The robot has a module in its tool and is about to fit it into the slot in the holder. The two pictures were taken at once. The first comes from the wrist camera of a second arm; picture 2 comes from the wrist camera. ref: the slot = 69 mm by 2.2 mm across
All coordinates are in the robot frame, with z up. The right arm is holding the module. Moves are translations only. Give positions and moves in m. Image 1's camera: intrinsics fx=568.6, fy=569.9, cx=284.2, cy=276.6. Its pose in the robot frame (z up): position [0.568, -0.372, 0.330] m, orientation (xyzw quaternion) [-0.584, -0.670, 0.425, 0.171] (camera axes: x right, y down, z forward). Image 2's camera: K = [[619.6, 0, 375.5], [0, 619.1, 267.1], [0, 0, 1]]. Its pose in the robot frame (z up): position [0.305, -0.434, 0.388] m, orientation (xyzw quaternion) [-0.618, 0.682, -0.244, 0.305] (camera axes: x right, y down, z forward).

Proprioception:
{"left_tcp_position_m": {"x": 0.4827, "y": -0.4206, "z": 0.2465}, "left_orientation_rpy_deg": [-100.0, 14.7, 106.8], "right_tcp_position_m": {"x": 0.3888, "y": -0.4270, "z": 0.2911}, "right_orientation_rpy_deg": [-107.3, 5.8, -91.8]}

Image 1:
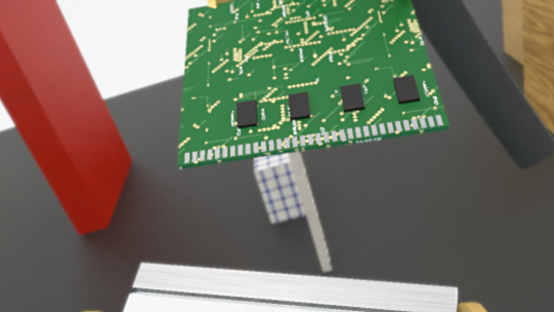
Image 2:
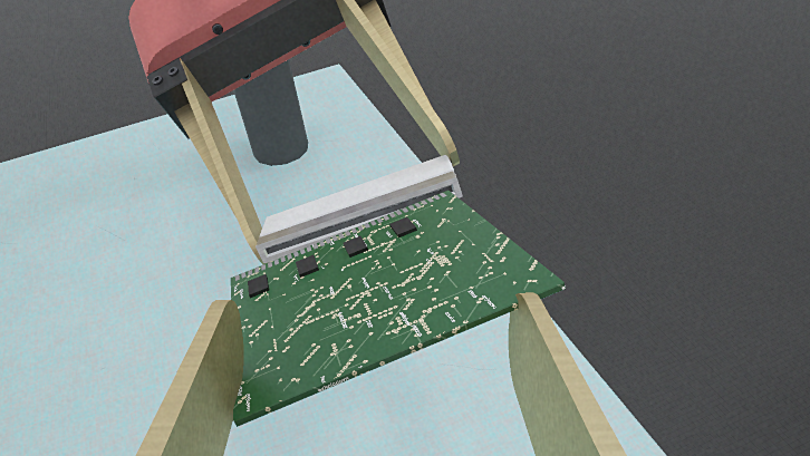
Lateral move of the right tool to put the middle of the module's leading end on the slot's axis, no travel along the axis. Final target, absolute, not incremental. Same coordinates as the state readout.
{"x": 0.3858, "y": -0.4297, "z": 0.2814}
